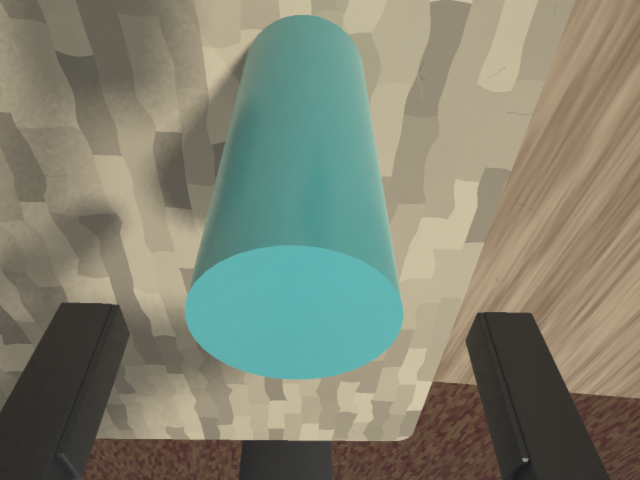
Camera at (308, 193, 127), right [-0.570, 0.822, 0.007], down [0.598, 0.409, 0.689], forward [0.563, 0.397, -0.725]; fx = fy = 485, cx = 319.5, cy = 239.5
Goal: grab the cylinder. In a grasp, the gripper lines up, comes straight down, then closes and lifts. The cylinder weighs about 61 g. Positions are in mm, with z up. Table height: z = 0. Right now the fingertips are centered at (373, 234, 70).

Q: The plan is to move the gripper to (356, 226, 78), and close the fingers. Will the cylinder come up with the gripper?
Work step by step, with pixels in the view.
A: Open fingertips: (99, 284) and (529, 294)
Their height above the table: 78 mm
Way in: clear.
The fingers overlap it by 5 mm from their tips.
Width at the pads: 32 mm
Once gripped, the pads press on it head-on.
Weight: about 61 g
Center of mass: (300, 163), 2 mm horizontally from the middle of where it's gripped
The pads can hold that.
Answer: Yes
